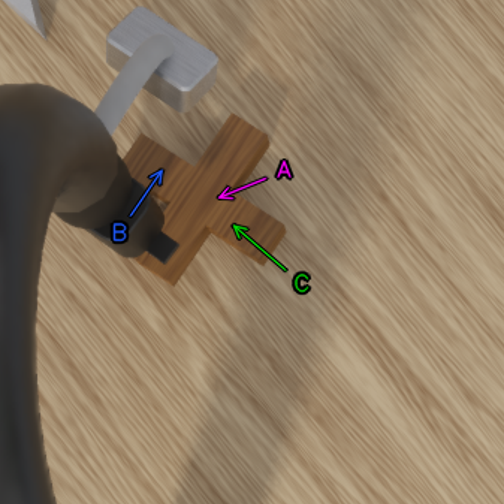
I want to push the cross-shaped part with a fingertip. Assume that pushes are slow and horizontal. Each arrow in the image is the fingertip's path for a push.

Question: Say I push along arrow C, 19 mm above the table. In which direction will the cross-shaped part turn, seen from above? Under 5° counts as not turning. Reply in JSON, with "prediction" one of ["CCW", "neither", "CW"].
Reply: {"prediction": "neither"}
